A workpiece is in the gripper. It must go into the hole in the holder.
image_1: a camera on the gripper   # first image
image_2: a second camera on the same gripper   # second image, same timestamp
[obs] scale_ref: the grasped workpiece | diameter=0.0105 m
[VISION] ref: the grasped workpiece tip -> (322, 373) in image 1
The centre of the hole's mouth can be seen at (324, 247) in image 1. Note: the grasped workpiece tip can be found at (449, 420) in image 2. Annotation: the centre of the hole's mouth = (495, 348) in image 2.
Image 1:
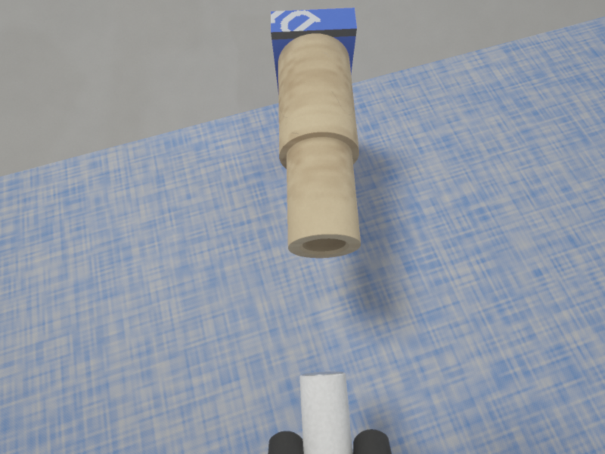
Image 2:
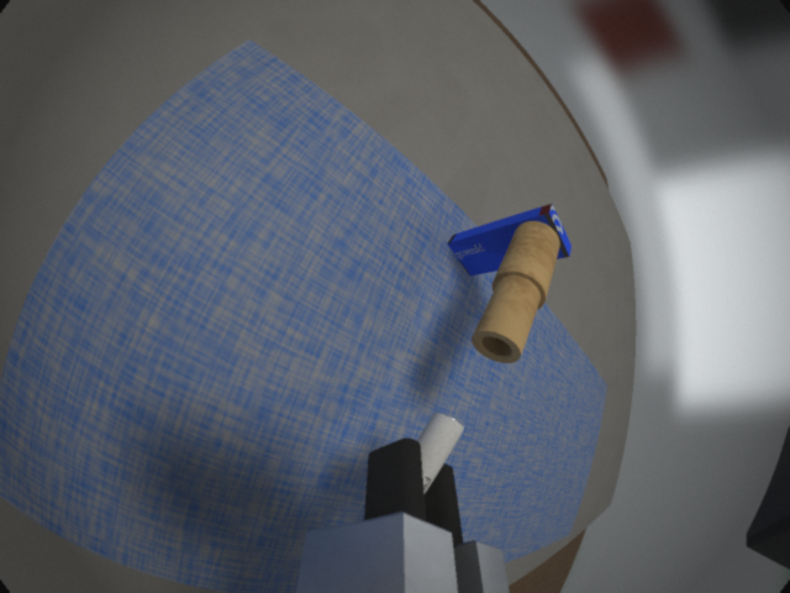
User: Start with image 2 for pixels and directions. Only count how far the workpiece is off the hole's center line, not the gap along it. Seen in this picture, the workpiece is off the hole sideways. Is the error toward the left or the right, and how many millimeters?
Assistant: Toward the left, 3.2 mm
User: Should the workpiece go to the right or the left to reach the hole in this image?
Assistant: The right
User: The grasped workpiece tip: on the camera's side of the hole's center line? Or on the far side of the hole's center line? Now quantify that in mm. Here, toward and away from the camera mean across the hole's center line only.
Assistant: far side, 0.3 mm
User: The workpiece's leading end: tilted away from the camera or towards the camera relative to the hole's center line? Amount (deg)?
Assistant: towards, 3°
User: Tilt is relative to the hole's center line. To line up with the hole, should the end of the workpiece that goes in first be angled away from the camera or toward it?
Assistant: away
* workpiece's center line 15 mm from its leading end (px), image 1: (327, 447)
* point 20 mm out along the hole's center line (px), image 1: (329, 329)
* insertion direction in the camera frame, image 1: [-0.03, -0.93, 0.37]
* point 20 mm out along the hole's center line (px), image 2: (472, 398)
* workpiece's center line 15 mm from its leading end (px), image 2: (423, 462)
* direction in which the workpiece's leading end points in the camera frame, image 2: [0.54, -0.73, 0.43]
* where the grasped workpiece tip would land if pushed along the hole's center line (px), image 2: (487, 344)
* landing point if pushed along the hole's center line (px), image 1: (316, 250)
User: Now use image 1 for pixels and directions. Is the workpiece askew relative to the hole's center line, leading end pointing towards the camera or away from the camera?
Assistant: towards
